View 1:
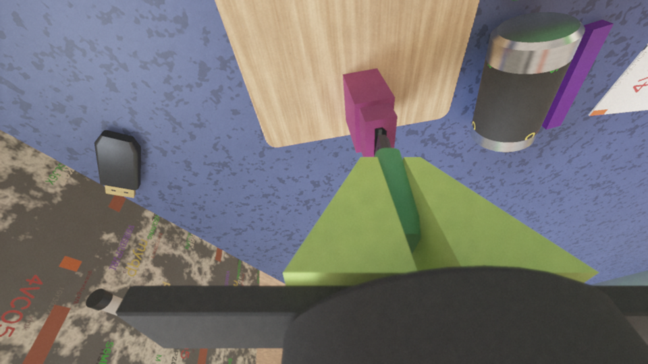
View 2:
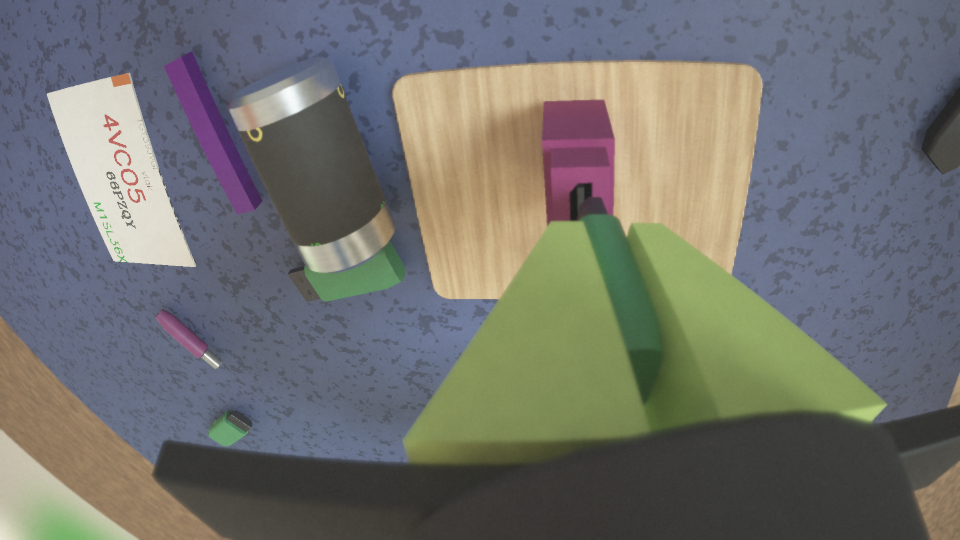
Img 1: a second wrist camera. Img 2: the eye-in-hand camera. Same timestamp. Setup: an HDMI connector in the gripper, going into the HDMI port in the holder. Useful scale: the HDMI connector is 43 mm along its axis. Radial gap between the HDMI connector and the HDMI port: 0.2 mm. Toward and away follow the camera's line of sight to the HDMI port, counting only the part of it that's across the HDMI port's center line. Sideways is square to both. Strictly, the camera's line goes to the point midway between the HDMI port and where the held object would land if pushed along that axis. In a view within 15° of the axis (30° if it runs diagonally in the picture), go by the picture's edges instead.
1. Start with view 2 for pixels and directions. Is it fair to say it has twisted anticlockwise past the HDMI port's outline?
No
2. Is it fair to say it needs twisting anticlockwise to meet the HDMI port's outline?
Yes
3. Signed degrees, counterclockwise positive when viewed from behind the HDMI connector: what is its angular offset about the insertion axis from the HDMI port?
-7
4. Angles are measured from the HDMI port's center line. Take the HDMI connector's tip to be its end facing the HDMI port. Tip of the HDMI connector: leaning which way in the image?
Left
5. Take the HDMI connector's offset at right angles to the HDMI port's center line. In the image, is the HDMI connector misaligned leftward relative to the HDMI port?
No
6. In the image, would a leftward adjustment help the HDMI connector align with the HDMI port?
Yes
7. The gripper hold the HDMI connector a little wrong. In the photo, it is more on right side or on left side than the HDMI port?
Right side
